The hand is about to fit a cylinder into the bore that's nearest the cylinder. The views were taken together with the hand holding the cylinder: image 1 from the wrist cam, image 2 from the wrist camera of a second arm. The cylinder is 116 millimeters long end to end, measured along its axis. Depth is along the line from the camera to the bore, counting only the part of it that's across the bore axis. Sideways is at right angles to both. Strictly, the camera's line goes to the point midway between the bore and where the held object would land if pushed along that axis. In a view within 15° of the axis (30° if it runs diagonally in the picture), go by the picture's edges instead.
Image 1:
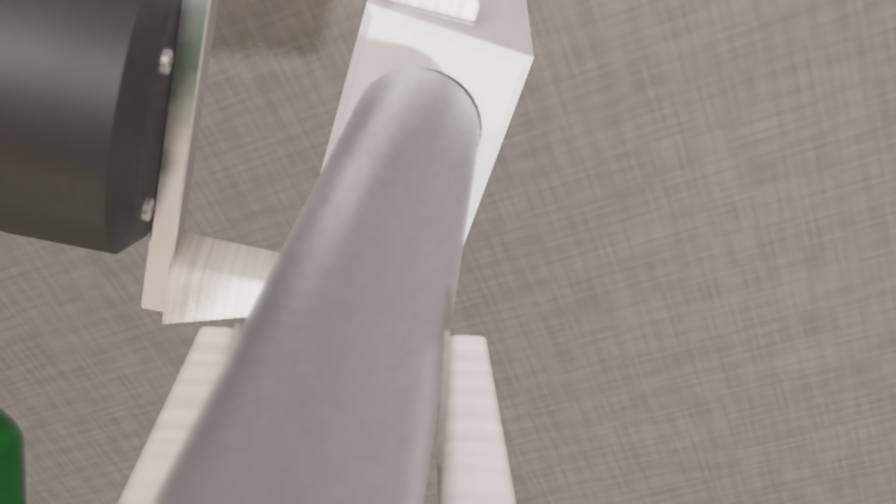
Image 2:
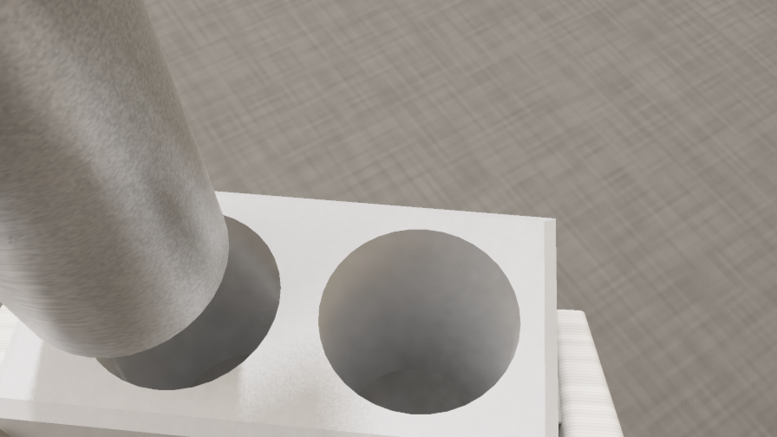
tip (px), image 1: (415, 130)
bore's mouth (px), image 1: (420, 127)
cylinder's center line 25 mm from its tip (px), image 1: (398, 182)
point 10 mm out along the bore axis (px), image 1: (416, 145)
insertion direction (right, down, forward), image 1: [0.04, -0.49, 0.87]
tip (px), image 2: (120, 254)
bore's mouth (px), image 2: (181, 294)
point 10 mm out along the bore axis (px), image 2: (162, 258)
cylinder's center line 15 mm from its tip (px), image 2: (77, 188)
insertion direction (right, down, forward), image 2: [0.01, 0.53, 0.85]
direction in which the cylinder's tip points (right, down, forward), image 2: [0.00, 0.49, 0.87]
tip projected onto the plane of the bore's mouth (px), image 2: (148, 300)
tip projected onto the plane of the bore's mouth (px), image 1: (420, 108)
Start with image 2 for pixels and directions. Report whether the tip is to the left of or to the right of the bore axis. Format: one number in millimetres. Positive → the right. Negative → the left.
-4
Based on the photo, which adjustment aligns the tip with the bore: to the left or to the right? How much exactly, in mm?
right, 4 mm
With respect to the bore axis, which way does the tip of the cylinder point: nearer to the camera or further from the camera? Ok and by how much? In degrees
further, 2°
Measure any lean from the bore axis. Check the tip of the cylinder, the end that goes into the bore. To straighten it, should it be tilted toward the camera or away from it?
Toward the camera
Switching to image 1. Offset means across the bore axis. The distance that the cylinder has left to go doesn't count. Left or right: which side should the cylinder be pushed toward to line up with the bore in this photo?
right
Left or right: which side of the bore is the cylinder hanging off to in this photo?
left
